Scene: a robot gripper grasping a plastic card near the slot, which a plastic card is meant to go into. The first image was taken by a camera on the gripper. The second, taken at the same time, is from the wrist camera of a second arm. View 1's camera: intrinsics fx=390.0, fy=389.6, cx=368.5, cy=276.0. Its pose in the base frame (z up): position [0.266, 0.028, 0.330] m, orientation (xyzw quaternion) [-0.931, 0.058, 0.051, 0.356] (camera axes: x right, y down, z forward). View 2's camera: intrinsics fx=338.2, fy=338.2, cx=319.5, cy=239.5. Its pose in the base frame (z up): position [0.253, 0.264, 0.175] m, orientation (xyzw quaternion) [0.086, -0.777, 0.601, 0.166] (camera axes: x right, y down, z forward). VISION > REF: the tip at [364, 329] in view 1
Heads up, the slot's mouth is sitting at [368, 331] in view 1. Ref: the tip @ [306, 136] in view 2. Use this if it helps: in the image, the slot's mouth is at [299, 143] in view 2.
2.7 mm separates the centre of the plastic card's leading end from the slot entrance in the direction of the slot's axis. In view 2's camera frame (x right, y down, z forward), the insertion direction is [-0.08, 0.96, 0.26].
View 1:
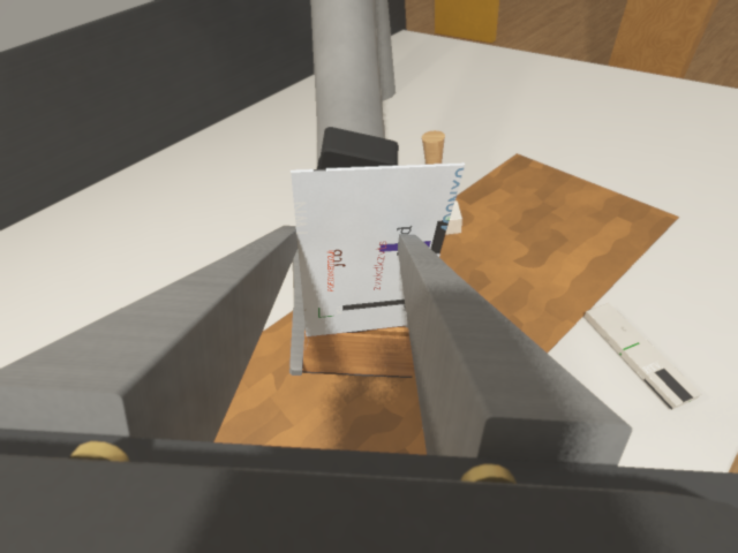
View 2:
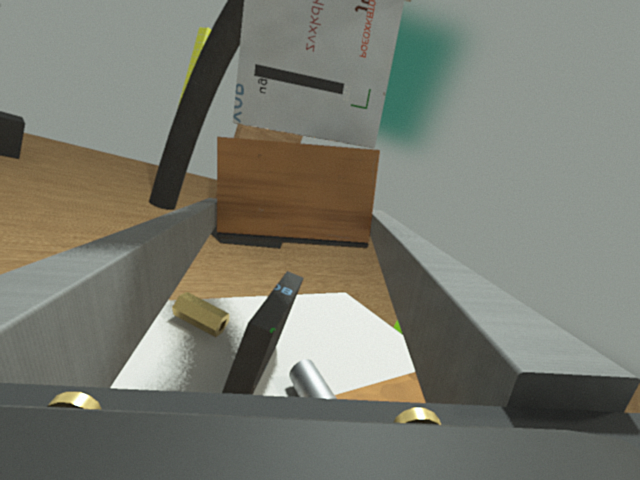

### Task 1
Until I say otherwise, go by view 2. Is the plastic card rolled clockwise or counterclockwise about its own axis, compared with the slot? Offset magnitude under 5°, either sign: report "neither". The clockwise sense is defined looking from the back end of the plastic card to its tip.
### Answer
counterclockwise
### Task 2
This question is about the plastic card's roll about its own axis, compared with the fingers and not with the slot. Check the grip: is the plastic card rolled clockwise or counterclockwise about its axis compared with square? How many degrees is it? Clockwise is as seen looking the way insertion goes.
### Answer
12° counterclockwise
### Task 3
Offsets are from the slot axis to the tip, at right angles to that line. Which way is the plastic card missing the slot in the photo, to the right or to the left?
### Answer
It's missing it to the right.
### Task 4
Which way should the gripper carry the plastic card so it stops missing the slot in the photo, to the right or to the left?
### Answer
It should carry it to the left.
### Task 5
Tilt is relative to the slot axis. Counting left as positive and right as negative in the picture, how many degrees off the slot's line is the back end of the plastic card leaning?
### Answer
-5°
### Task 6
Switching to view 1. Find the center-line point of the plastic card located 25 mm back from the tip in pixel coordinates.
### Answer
[368, 295]
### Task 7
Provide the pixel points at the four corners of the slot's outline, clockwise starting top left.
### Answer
[309, 325], [425, 332], [425, 336], [309, 329]
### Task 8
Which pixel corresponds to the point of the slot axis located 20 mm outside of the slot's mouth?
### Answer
[375, 305]
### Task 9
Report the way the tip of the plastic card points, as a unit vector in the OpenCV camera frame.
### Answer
[-0.07, 0.67, 0.74]
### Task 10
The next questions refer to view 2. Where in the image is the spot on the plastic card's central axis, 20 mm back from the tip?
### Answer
[315, 79]
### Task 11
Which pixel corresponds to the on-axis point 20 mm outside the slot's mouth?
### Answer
[303, 85]
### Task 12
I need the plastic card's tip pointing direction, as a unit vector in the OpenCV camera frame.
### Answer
[-0.16, 0.95, 0.25]
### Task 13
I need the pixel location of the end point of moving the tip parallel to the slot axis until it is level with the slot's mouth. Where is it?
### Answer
[306, 143]
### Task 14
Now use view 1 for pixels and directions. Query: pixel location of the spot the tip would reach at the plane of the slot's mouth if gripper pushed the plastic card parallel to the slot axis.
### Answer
[363, 332]
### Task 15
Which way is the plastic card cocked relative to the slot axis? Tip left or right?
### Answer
right
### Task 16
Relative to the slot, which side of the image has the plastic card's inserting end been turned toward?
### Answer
Right
